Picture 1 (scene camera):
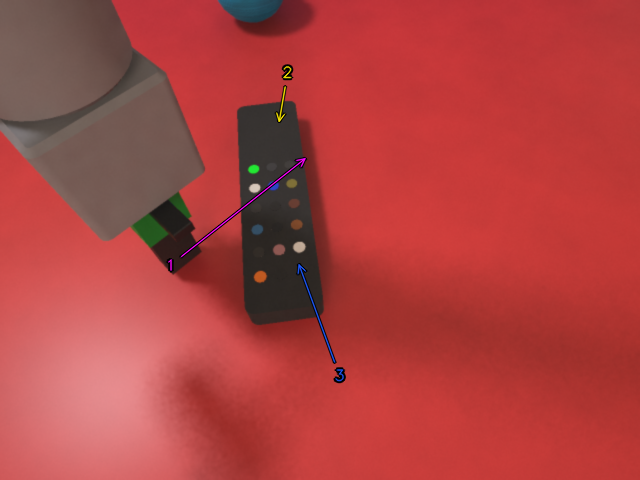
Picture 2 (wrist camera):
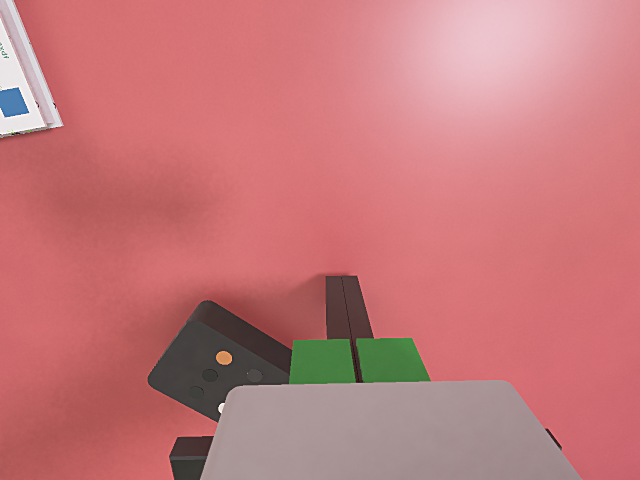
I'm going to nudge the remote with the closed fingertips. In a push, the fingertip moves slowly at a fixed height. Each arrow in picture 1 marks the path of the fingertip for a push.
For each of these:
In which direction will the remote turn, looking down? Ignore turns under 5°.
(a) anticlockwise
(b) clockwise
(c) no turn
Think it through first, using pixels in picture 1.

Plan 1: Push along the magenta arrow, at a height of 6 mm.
Center of mass: [275, 198]
Path: [181, 256] to [304, 158]
Looking along the push, its line passes 13 mm left of the center of mass.
Pushing on the left turns it clockwise.
Answer: b
